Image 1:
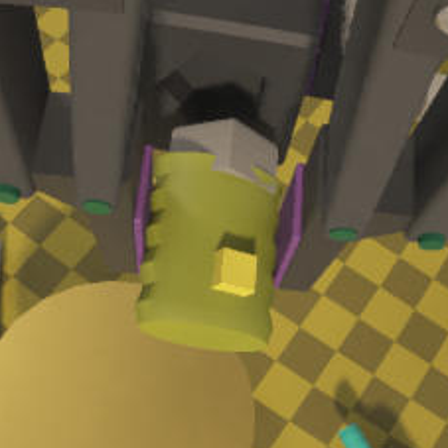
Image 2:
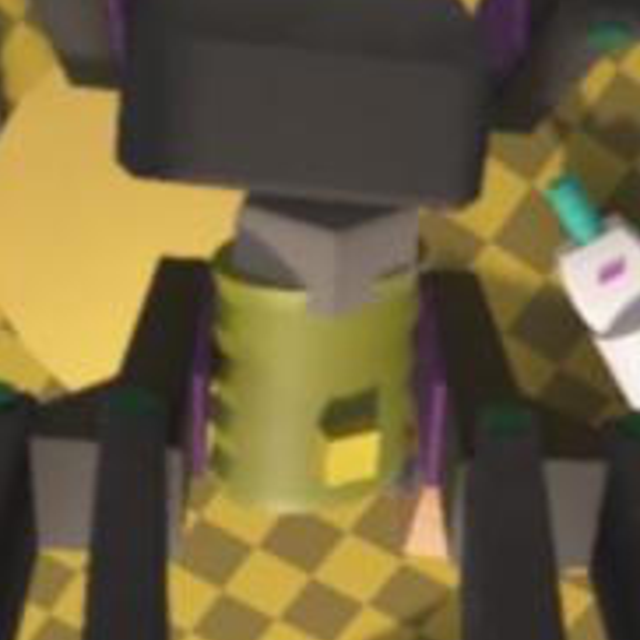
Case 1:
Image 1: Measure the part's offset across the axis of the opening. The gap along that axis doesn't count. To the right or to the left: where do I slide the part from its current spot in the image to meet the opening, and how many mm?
To the left, 3.6 mm

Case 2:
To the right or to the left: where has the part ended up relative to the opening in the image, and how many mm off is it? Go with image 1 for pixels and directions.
To the right, 3.6 mm

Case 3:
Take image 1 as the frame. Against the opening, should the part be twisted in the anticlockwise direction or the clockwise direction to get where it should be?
anticlockwise

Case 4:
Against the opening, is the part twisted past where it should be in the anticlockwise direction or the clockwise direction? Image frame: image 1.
clockwise

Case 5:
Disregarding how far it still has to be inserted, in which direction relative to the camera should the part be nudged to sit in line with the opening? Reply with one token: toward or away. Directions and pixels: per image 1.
toward

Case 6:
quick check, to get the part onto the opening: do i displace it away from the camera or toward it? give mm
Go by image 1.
toward the camera, 6.5 mm

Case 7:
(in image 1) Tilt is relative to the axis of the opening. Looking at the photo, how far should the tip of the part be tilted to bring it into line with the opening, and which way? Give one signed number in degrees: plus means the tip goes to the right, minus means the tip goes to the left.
3.0°

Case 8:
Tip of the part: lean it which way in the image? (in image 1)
Right

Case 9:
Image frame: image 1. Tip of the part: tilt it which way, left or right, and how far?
3.0° to the right

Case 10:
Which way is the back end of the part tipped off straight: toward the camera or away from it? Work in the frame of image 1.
The back end is tipped away from the camera.

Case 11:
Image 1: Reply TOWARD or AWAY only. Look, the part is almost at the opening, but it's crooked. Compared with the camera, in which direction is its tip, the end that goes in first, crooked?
TOWARD

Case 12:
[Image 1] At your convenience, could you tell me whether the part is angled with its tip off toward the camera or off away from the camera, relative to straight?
Toward
